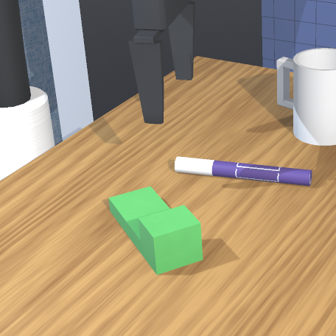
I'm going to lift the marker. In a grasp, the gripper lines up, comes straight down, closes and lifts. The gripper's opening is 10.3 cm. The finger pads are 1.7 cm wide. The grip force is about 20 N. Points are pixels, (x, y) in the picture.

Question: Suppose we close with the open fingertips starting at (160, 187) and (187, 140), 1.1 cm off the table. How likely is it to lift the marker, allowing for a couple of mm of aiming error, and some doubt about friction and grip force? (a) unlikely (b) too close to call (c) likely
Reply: b
